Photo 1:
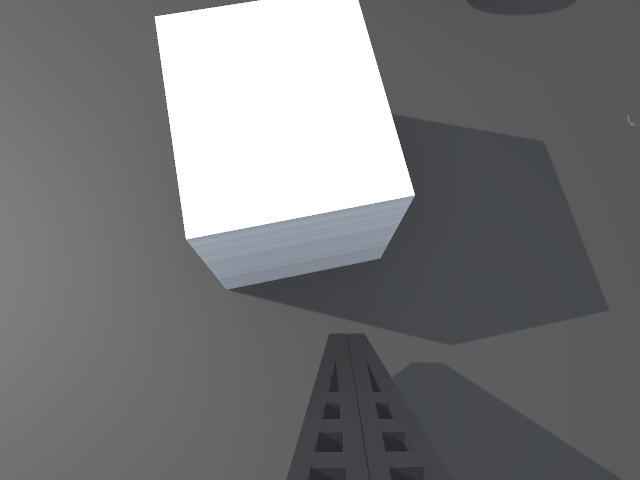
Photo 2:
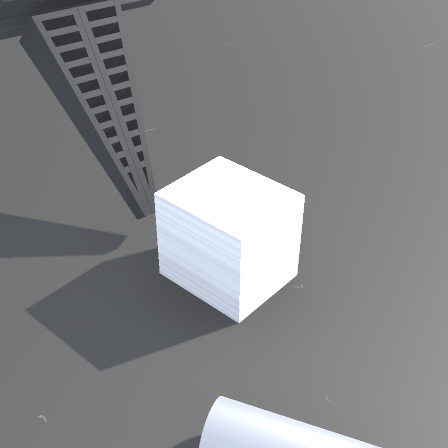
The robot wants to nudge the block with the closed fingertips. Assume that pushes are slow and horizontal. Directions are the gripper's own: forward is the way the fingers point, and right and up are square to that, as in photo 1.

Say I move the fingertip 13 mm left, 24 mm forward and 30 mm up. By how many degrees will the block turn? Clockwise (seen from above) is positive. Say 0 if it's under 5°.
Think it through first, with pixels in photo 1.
The push goes from [346, 354] to [298, 215].
In photo 1, it goes mostly up.
The center of mass is at [283, 154]. Projected to the push's height, it's at [285, 171].
The push's line passes through the center of mass.
Pushing up, through the center of mass, slides it with almost no turn.
Answer: 0

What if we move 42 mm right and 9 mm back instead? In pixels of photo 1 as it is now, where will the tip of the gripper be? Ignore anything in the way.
[521, 376]

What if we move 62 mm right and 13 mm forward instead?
[558, 327]

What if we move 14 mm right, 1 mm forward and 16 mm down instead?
[394, 401]

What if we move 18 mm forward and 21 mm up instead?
[344, 252]

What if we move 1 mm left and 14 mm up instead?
[344, 306]
